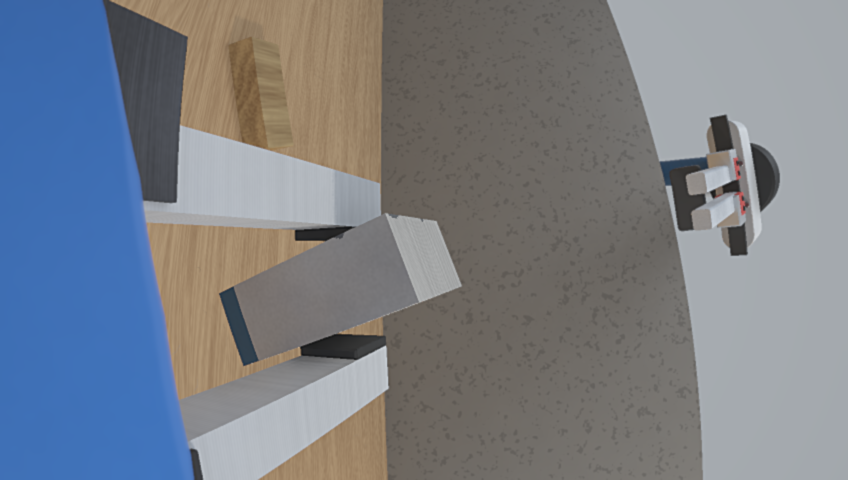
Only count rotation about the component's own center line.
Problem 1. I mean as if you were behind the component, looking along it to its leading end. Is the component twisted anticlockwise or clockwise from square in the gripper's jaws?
Anticlockwise
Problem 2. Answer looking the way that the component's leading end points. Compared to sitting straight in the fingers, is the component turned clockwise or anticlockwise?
Anticlockwise
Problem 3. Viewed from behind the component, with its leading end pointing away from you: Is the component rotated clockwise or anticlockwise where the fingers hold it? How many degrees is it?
Anticlockwise, 20 degrees
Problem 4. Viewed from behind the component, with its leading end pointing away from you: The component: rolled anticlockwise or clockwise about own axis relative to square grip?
Anticlockwise
